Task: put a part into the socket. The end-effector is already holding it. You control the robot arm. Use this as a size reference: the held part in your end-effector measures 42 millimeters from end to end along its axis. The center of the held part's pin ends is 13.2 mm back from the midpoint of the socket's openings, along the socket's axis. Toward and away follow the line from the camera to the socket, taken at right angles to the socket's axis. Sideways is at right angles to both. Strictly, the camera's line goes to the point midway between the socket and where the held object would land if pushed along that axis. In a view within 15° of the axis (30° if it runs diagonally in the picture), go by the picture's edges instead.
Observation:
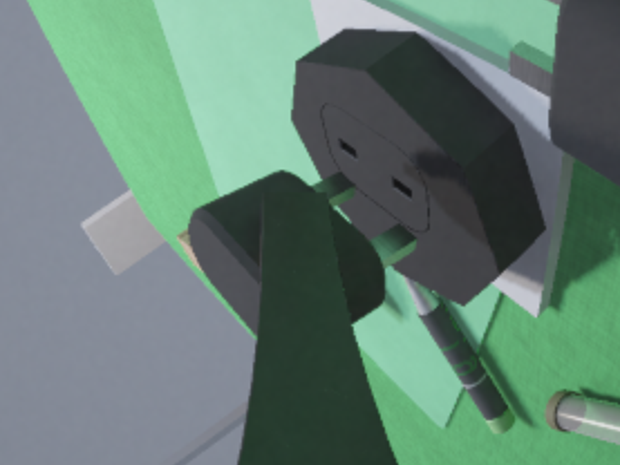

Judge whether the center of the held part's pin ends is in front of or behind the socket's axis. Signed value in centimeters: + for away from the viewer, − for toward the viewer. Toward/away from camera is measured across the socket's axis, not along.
-1.7
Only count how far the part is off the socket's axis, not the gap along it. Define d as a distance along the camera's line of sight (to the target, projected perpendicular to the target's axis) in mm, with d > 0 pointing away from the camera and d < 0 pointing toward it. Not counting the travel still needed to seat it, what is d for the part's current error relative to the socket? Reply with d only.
-17
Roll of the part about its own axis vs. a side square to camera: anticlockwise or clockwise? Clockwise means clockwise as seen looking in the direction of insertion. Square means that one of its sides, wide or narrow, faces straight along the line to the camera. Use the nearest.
anticlockwise
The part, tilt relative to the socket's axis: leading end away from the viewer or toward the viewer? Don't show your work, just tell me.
away
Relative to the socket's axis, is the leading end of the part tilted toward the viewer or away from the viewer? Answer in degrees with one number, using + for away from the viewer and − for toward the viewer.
+13
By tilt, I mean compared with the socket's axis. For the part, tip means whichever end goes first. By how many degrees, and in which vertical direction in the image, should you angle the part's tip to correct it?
8° up
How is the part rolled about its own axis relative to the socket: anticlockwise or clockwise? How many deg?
clockwise, 5°
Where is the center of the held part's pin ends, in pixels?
(377, 208)
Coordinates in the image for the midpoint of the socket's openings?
(374, 168)
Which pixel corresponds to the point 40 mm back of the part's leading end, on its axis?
(242, 282)
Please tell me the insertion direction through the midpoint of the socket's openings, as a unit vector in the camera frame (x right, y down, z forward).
[0.79, -0.54, 0.28]
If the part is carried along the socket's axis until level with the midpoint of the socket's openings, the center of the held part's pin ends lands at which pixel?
(415, 177)
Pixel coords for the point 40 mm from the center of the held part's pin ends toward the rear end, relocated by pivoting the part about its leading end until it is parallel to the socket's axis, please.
(248, 309)
